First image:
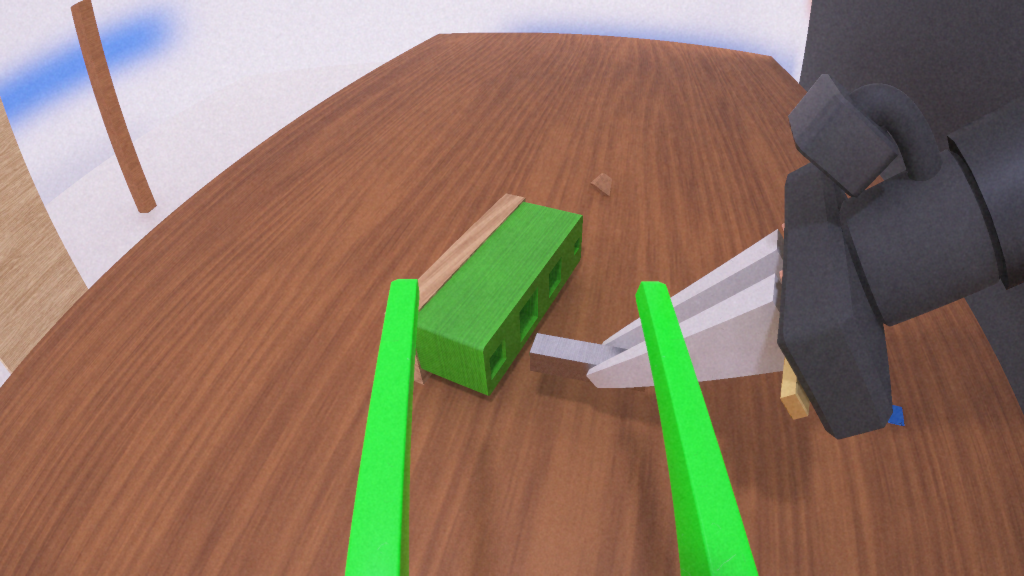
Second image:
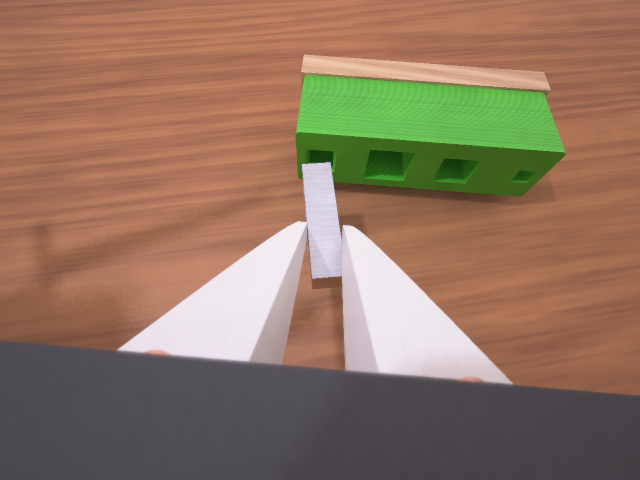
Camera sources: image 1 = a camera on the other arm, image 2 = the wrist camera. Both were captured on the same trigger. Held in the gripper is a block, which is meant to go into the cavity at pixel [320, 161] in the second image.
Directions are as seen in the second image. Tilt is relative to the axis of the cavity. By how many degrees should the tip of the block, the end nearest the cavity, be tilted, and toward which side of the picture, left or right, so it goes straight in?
10° to the right

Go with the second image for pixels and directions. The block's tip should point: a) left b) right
b

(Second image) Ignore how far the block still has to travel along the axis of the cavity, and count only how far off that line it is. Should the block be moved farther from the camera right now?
Yes

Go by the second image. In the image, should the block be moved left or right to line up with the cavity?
Right

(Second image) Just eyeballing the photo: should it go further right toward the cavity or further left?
It should go further right.

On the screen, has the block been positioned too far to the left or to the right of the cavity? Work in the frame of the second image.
It has been positioned too far to the left.
